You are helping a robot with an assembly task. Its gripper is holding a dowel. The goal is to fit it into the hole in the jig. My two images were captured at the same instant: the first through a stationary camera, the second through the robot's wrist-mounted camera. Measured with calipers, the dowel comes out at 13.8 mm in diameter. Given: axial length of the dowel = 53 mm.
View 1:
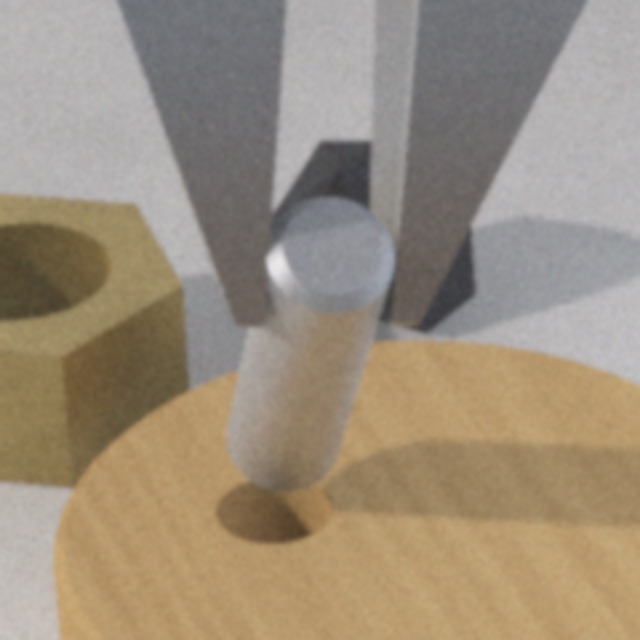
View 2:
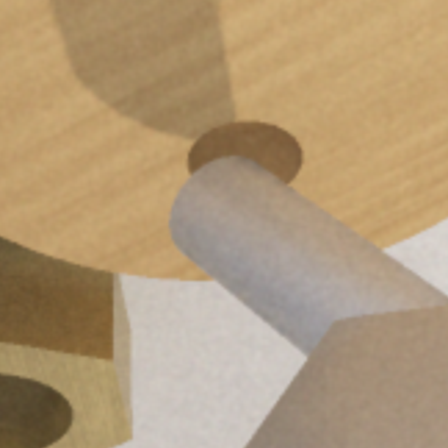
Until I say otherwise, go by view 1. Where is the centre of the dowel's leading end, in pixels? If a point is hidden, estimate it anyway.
(282, 443)

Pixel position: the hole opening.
(275, 509)

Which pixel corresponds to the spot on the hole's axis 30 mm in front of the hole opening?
(264, 297)

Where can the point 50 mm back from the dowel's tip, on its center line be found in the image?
(328, 262)

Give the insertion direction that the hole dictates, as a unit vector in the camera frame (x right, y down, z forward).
[0.05, 0.81, 0.58]

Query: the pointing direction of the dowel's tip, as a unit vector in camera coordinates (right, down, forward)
[-0.08, 0.36, 0.93]

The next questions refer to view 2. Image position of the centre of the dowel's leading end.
(214, 203)

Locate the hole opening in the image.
(245, 161)

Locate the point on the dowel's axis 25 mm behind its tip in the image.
(343, 301)

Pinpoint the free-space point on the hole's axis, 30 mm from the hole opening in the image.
(266, 362)

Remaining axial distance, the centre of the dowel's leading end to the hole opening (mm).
6.8 mm

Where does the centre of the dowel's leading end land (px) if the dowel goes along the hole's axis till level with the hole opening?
(211, 162)

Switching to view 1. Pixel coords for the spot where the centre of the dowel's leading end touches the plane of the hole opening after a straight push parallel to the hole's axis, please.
(284, 490)

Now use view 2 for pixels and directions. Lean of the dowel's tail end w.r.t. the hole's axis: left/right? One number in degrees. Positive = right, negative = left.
30

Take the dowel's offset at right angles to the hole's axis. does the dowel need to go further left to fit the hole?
no

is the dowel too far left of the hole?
yes

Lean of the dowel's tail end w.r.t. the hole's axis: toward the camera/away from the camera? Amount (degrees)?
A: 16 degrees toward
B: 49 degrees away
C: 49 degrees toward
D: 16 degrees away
A

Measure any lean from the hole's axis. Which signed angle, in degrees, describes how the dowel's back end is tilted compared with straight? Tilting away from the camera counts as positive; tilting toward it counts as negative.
-16°

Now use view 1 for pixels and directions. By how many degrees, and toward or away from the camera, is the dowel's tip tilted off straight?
33 degrees, away from the camera.

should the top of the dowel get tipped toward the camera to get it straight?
no
